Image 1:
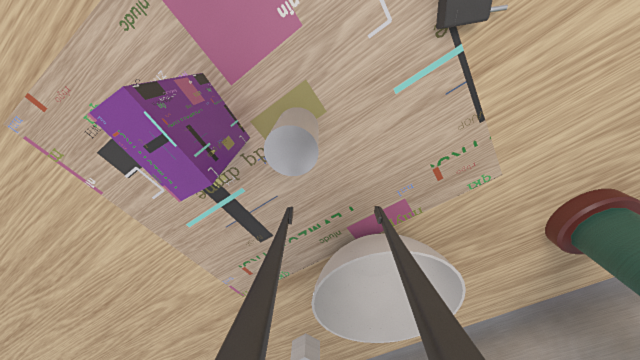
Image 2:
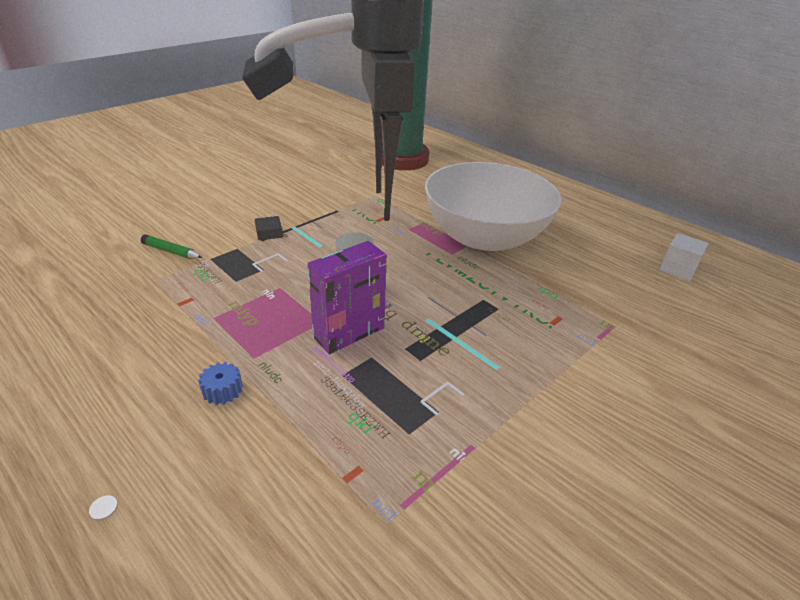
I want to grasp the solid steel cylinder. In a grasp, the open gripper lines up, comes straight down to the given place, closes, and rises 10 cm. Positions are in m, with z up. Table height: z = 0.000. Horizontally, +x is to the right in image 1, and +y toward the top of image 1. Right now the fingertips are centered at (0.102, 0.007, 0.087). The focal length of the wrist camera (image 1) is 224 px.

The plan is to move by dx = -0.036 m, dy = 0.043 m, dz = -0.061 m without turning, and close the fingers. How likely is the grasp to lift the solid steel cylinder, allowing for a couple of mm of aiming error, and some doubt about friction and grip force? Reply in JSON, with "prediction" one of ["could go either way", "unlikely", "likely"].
{"prediction": "could go either way"}

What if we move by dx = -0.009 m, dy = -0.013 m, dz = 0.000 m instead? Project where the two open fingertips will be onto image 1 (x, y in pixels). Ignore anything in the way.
(283, 222) and (361, 222)

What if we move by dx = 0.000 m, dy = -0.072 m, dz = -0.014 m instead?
(299, 260) and (362, 260)

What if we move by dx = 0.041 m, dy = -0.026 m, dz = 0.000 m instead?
(346, 235) and (420, 234)

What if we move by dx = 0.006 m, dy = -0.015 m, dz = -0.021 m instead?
(303, 208) and (373, 208)
